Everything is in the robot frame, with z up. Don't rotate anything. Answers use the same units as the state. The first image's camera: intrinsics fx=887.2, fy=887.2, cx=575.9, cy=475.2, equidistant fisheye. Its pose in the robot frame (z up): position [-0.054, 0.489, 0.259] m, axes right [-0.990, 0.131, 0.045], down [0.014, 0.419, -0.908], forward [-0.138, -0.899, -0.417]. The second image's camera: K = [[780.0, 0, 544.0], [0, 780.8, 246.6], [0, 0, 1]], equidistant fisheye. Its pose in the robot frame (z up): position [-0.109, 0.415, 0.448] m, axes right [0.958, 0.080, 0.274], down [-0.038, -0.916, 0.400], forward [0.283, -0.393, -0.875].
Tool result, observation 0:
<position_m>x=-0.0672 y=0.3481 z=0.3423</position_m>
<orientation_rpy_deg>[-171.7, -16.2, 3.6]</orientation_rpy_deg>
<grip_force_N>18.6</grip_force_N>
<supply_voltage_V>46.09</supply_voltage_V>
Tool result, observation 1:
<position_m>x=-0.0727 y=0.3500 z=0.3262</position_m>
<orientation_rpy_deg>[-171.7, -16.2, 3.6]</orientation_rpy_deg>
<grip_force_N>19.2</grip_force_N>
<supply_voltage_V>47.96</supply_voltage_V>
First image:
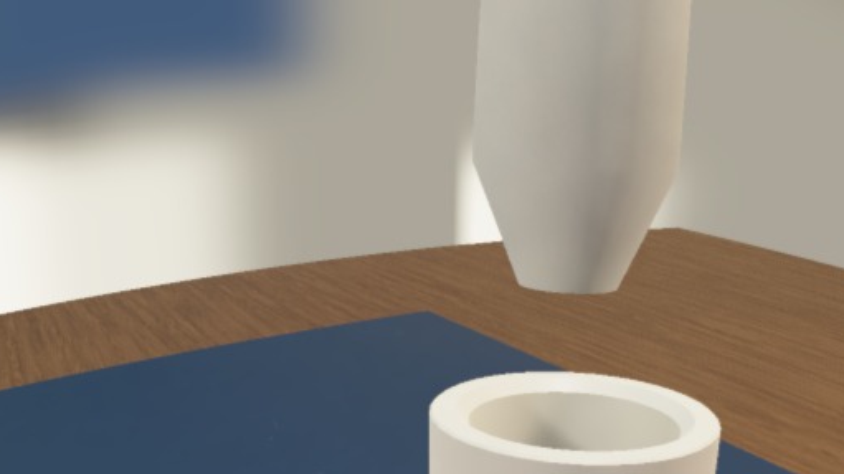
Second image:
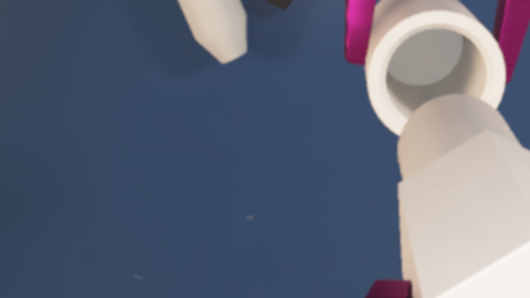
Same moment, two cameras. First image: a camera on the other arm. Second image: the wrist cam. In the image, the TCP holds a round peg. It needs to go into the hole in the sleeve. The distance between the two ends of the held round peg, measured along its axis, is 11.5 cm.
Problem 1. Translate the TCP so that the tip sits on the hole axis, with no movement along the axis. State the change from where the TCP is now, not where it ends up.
x=-0.0009 y=0.0101 z=0.0005

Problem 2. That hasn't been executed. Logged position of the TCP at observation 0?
x=-0.0672 y=0.3481 z=0.3423

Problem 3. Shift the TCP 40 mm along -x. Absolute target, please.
x=-0.1127 y=0.3500 z=0.3262
